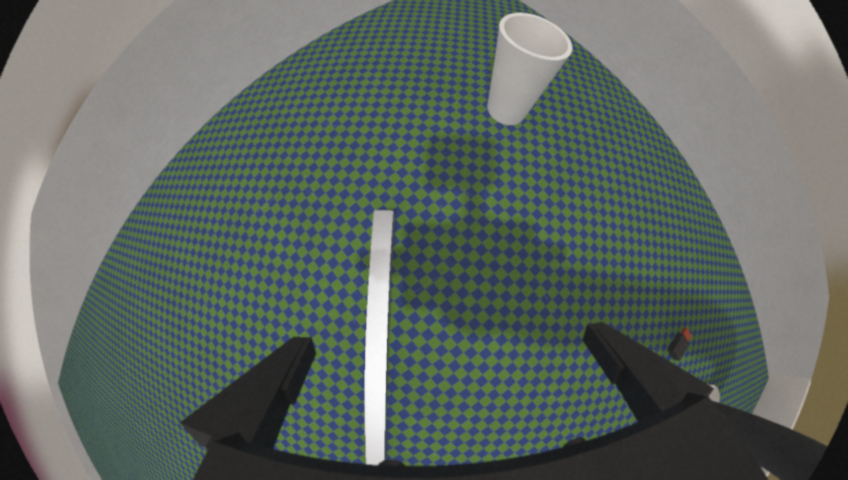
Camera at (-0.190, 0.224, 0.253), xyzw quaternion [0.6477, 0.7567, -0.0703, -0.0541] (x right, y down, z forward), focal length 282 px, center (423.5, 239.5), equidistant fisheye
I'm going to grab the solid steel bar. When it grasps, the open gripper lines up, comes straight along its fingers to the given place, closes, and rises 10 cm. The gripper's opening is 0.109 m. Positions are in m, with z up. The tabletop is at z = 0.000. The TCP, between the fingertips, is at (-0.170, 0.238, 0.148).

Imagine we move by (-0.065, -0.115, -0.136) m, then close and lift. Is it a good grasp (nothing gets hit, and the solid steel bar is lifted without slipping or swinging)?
No

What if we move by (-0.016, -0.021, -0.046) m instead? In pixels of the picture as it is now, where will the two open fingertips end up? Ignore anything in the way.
(315, 295) and (511, 290)

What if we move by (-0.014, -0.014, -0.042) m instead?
(324, 301) and (525, 295)

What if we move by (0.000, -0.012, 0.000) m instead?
(288, 337) and (559, 330)

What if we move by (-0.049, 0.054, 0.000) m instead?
(470, 243) and (670, 235)
